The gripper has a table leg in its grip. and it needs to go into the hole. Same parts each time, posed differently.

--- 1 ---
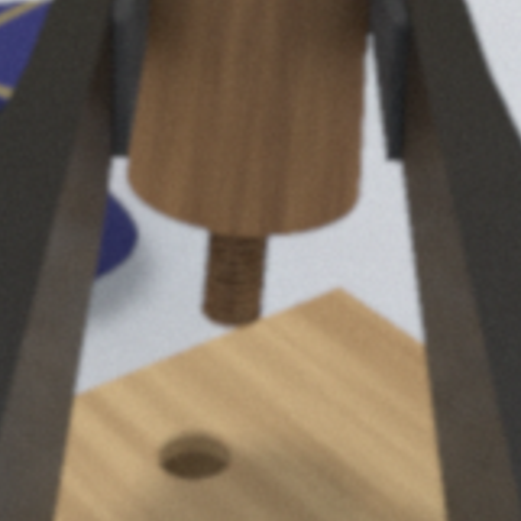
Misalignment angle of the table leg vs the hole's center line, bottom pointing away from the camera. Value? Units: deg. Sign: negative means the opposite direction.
-2

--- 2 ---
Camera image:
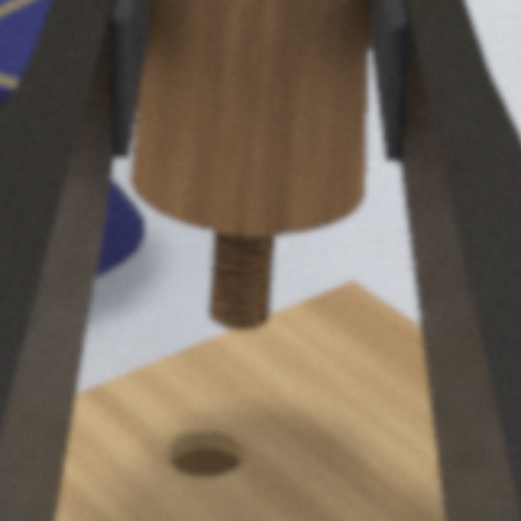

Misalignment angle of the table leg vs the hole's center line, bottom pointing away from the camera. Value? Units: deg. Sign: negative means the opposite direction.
-3

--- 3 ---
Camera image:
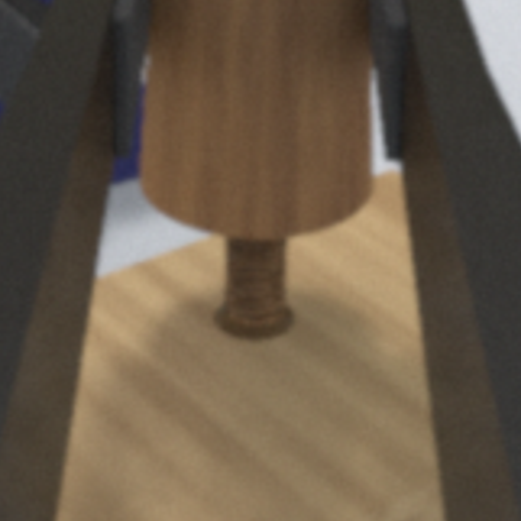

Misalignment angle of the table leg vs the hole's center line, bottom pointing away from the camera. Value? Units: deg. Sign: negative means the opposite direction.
0

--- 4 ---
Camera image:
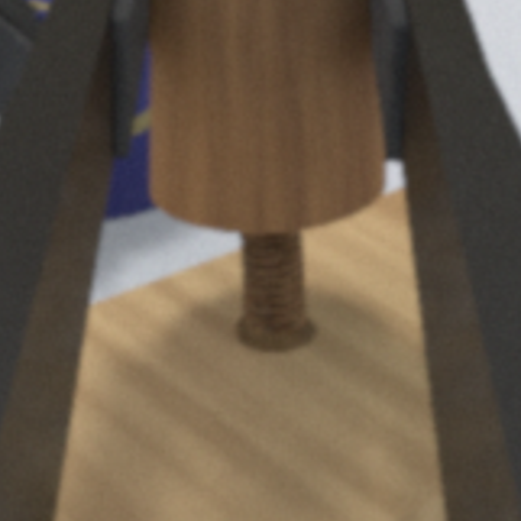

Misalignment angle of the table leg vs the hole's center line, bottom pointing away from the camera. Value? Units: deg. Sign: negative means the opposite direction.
-2

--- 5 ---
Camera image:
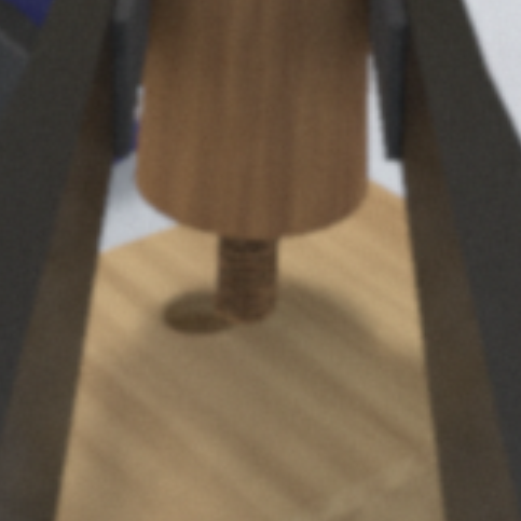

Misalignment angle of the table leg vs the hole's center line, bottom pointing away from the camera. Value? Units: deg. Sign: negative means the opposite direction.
0

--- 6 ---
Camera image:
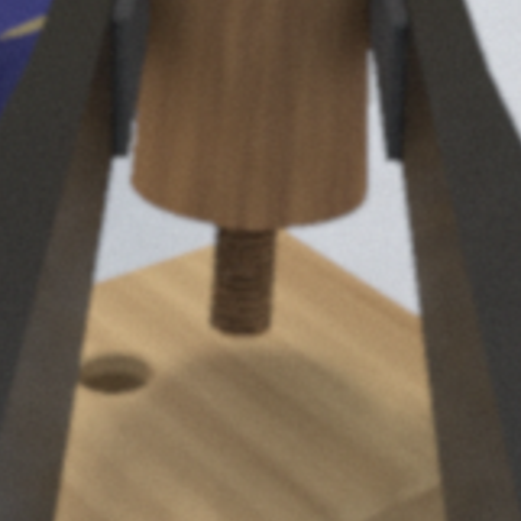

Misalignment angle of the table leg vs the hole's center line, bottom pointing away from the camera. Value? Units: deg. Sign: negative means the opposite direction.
-6

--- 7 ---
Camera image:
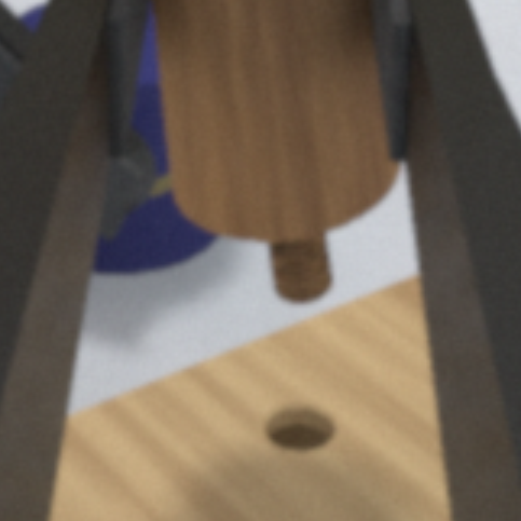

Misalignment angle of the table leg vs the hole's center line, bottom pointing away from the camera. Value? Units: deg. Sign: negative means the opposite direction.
7

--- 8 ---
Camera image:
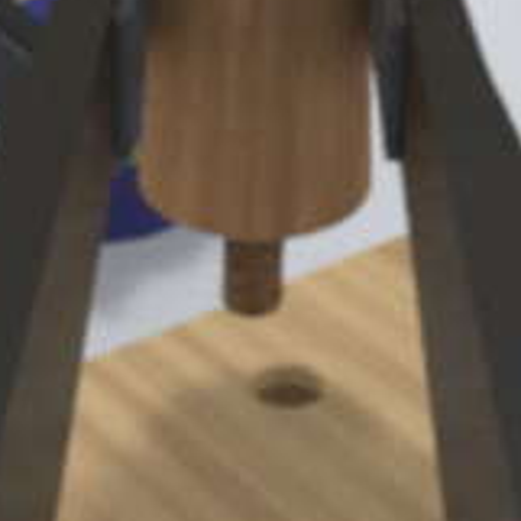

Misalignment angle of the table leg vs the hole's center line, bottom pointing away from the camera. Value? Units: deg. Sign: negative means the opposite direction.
3
